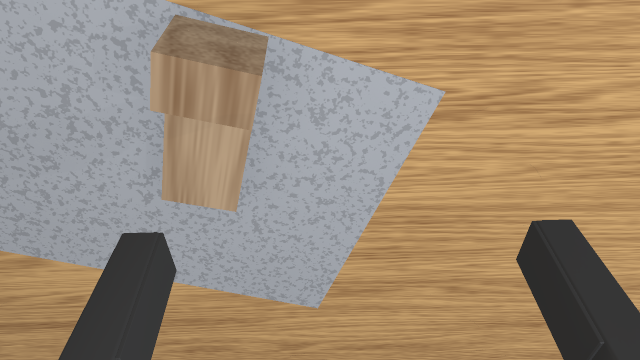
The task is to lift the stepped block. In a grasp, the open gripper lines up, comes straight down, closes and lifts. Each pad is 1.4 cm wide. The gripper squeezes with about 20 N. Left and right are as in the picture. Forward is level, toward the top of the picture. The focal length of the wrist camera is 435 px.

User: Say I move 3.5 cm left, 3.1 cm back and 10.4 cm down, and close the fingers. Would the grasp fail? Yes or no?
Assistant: Yes

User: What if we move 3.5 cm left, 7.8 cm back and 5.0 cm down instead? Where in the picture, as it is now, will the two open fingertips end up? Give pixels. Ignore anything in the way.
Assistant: [156, 282] and [352, 276]

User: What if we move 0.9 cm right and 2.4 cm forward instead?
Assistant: [186, 178] and [594, 166]
